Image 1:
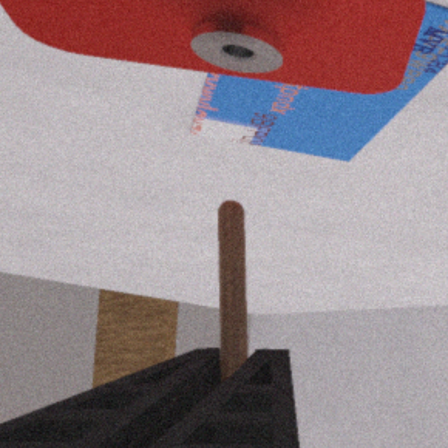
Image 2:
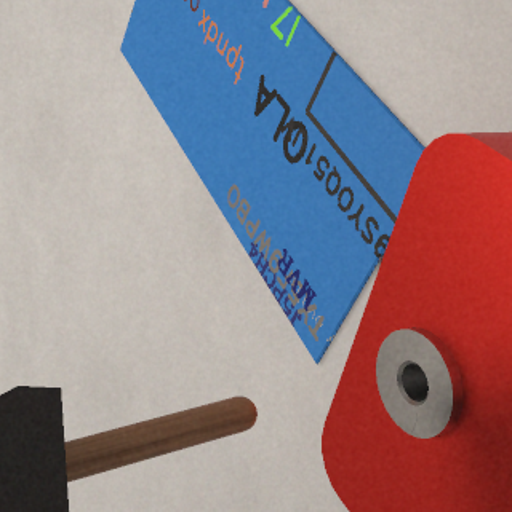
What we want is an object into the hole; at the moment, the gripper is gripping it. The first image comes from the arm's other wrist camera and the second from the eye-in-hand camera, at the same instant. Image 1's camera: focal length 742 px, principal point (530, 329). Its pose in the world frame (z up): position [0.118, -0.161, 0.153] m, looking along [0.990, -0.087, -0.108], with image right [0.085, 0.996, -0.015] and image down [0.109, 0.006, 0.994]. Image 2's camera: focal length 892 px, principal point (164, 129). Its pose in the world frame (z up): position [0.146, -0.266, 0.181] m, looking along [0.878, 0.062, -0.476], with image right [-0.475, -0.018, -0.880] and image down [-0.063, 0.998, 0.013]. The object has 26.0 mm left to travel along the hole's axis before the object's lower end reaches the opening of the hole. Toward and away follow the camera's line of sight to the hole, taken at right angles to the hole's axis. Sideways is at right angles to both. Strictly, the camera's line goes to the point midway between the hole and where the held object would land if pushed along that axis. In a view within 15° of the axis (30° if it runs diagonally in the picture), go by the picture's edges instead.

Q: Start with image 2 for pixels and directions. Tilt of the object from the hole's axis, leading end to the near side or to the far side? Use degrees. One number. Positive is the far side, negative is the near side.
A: -2
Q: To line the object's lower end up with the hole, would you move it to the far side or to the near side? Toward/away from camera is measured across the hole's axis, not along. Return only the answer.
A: near side
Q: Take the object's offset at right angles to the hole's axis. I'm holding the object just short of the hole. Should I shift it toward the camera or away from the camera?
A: I should shift it toward the camera.
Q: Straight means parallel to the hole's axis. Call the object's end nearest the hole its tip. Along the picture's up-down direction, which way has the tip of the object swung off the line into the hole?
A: Upward
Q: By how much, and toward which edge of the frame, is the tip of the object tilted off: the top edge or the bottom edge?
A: 4° toward the top edge
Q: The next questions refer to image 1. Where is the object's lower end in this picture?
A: (231, 200)
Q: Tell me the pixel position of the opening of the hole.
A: (238, 53)
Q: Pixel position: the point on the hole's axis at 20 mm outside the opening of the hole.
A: (231, 164)
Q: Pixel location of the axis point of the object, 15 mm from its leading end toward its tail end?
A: (232, 286)
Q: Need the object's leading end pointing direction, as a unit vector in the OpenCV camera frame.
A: [-0.06, -0.99, 0.10]
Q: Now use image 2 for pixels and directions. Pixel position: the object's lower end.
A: (254, 409)
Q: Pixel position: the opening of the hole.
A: (412, 383)
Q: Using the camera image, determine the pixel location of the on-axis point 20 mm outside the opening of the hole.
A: (297, 406)
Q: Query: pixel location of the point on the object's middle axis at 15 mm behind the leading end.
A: (149, 439)
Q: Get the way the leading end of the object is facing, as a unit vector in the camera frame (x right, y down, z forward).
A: [0.88, -0.09, 0.46]
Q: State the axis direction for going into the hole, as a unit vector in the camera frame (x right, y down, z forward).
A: [0.88, -0.01, 0.48]
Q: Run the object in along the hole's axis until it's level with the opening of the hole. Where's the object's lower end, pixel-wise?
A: (407, 379)
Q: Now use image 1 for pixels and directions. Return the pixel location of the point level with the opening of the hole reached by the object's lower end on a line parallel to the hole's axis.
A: (239, 56)
